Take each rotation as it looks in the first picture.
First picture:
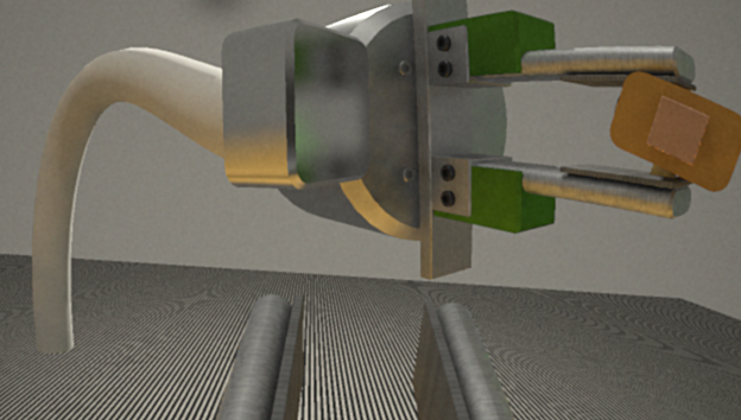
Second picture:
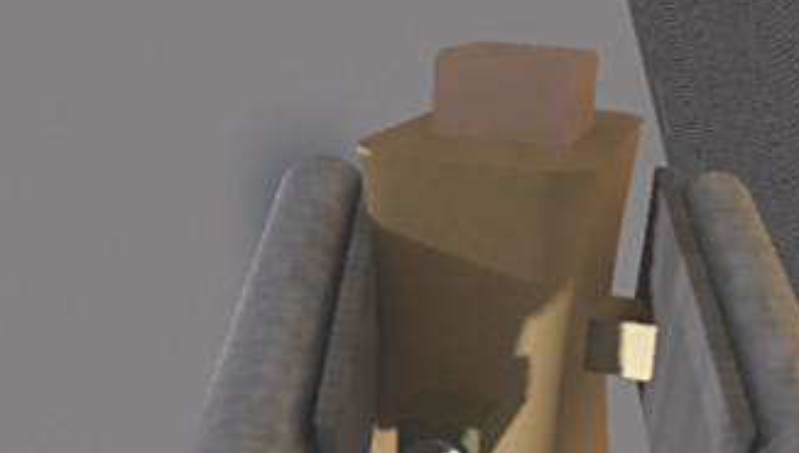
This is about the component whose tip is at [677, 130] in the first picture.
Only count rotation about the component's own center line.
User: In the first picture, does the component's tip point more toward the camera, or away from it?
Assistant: Toward

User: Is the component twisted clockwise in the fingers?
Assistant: Yes

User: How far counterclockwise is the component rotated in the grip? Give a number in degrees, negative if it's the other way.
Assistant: -18
